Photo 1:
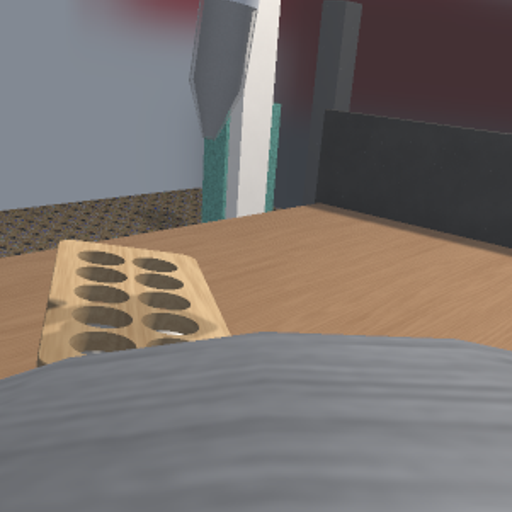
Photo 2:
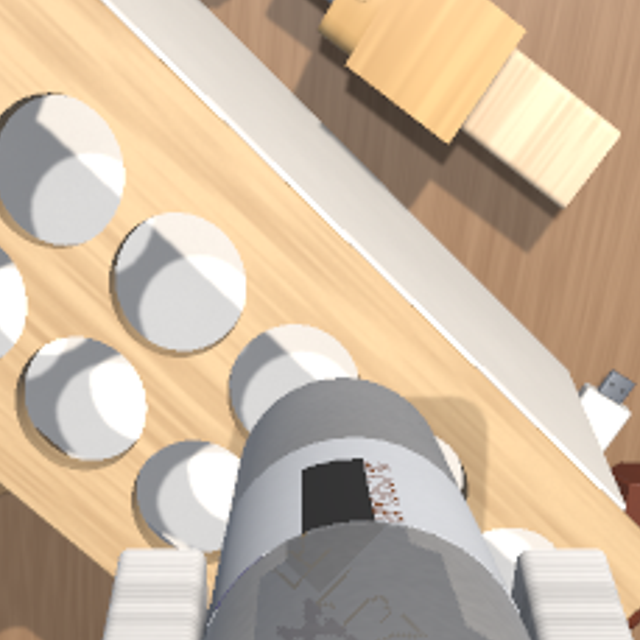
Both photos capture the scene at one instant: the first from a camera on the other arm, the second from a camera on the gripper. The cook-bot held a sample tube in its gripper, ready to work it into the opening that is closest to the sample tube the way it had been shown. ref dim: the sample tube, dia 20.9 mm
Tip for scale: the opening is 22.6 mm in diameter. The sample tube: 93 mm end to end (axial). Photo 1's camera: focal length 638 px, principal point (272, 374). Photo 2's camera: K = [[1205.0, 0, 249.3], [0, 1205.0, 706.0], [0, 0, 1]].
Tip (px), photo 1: (208, 138)
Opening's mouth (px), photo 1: (164, 300)
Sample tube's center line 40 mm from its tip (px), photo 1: (226, 23)
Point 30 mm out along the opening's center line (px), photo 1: (174, 231)
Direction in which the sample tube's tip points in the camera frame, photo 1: [-0.20, 0.89, 0.41]
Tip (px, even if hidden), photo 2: (335, 442)
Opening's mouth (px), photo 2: (293, 393)
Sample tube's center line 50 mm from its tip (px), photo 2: (351, 581)
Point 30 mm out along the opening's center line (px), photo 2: (292, 430)
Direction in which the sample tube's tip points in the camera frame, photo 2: [0.04, -0.42, 0.91]
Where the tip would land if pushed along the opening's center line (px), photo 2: (325, 353)
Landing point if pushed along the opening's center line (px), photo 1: (183, 302)
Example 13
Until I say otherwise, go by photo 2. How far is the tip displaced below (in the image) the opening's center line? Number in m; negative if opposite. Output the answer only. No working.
-0.007
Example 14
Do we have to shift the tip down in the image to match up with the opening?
Yes
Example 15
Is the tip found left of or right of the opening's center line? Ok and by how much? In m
Right, 0.005 m
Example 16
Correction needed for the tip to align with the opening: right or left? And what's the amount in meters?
Left, 0.005 m
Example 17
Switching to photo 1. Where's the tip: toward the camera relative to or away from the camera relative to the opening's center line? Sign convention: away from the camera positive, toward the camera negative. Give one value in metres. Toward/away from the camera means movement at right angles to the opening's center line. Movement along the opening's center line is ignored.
0.002
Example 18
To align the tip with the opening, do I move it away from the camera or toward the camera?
Toward
